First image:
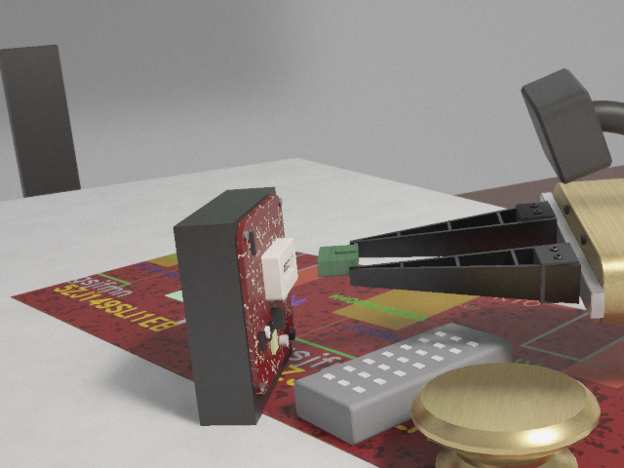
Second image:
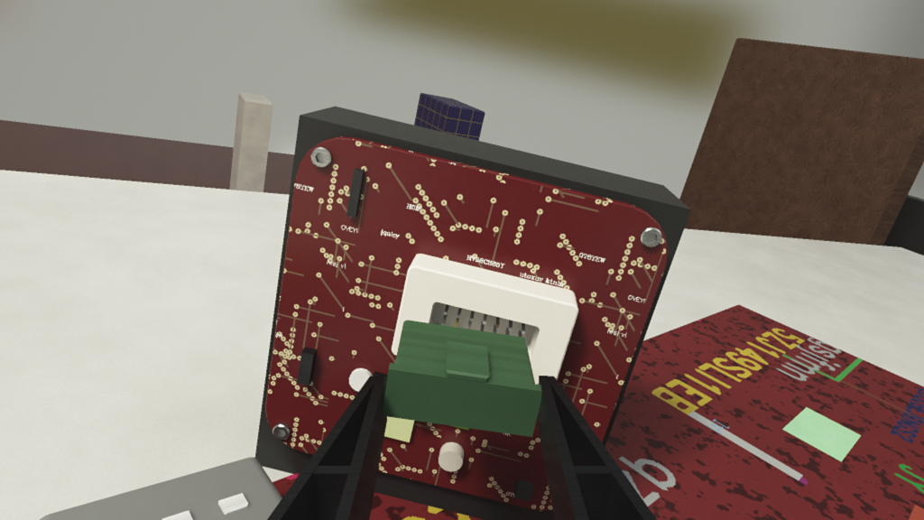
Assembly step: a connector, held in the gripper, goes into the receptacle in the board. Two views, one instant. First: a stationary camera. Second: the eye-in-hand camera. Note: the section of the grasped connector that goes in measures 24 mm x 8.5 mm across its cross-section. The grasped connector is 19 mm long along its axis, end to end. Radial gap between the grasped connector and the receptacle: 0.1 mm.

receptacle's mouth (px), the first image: (289, 267)
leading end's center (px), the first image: (319, 261)
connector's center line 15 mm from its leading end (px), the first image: (349, 259)
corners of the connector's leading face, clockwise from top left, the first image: (319, 246), (321, 262), (318, 277), (316, 261)
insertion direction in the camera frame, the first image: [-0.98, 0.05, 0.18]
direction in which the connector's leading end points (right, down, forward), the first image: [-0.99, 0.07, 0.08]
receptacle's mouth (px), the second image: (482, 331)
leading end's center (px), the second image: (462, 347)
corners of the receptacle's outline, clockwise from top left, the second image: (433, 301), (540, 327), (530, 361), (425, 335)
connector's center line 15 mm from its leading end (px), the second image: (462, 389)
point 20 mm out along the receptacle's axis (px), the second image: (475, 376)
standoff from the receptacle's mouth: 16.4 mm
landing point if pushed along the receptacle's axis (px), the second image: (468, 313)
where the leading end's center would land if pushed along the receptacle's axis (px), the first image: (286, 263)
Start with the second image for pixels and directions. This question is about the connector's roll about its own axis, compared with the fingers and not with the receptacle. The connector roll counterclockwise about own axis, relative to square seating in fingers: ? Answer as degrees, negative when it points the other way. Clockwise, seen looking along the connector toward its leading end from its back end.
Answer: -9
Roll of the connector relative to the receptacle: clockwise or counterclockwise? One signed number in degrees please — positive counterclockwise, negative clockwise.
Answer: 3
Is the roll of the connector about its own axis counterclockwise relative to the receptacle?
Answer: yes
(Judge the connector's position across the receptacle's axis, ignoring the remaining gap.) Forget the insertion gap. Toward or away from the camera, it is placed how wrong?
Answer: Too much toward the camera
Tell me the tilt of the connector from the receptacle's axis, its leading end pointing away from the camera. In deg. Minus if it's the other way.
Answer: -1
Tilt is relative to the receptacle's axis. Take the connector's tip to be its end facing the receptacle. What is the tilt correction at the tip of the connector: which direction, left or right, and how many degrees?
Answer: Right, 6°
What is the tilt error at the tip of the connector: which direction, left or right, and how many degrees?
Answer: Left, 6°
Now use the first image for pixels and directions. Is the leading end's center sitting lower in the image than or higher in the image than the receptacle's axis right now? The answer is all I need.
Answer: higher
